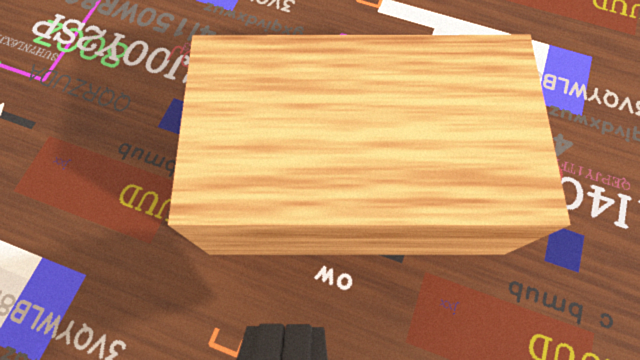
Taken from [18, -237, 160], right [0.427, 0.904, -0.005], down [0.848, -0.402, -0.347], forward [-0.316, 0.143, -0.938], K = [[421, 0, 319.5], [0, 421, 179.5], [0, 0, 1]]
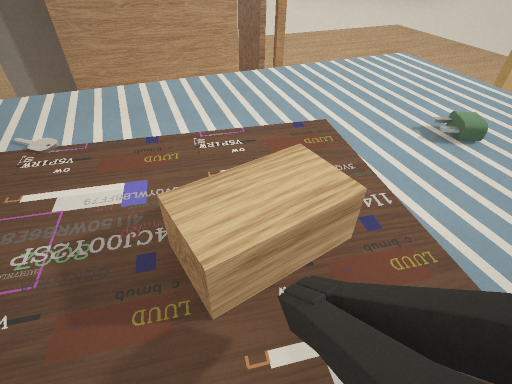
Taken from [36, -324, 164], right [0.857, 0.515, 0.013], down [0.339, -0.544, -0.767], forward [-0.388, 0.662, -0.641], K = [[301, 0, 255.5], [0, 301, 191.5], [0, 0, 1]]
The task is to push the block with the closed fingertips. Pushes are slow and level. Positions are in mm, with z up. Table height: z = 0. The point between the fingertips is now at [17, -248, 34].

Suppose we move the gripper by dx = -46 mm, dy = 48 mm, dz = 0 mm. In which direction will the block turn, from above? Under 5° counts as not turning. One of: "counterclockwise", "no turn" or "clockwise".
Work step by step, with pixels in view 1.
The push goes from [286, 348] to [364, 144].
In view 1, it goes mostly up.
The center of mass is at [358, 152]. Projected to the push's height, it's at [361, 139].
The push's line passes through the center of mass.
Pushing up, through the center of mass, slides it with almost no turn.
Answer: no turn

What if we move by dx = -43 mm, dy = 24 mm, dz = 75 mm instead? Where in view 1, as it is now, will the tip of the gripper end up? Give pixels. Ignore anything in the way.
[281, 16]

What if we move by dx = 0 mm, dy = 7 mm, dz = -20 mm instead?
[312, 336]

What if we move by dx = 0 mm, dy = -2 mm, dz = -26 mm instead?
[286, 349]
